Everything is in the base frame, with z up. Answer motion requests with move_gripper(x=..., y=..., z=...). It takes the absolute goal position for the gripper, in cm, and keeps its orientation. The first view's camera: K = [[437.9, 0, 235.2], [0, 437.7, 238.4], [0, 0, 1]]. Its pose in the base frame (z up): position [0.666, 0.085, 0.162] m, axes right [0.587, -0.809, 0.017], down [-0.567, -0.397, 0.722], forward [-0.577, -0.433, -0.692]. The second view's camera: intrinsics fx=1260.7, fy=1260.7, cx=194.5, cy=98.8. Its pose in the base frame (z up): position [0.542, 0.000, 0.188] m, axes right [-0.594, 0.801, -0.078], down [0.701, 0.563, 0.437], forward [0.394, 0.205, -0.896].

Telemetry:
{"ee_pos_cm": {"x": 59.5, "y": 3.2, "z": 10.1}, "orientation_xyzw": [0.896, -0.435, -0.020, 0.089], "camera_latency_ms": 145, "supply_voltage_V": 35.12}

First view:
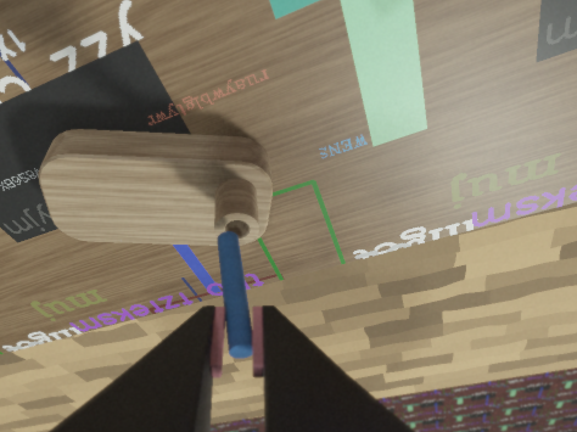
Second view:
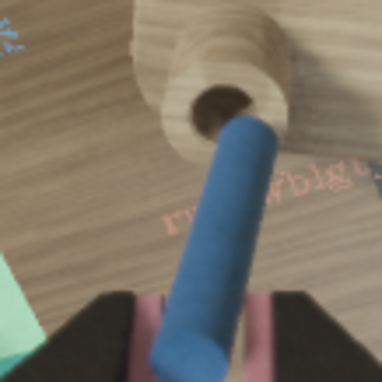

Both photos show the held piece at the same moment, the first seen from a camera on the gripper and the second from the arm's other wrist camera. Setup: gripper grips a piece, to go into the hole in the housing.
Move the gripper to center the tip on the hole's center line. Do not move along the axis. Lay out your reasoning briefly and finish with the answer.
Now at {"x": 59.5, "y": 3.2, "z": 10.1}
Move by {"x": 0.1, "y": -0.3, "z": 0.0}
x: 59.5 + 0.1 = 59.6
y: 3.2 - 0.3 = 2.9
z: 10.1 + 0.0 = 10.1
=> move_gripper(x=59.6, y=2.9, z=10.1)
